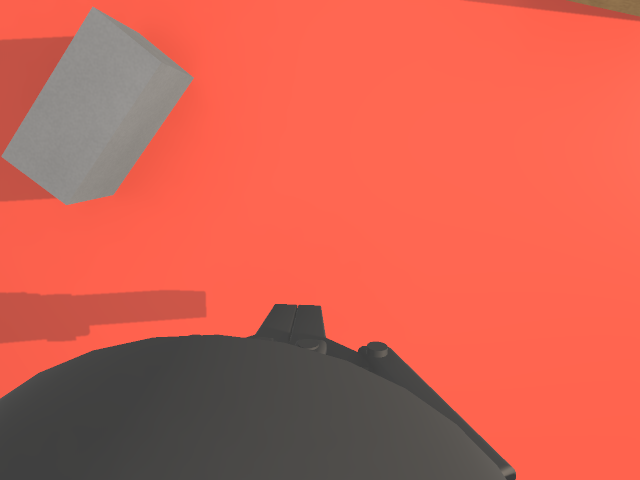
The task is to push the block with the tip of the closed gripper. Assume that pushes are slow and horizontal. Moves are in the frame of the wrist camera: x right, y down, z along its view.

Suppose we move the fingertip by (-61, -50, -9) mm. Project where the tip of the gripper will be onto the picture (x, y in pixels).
(75, 142)

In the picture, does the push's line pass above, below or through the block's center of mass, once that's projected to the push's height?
Below it

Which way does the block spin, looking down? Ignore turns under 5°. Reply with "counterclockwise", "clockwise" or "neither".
clockwise

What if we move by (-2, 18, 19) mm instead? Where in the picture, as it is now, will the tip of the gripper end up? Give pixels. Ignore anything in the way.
(294, 361)

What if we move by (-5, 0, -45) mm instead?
(260, 364)
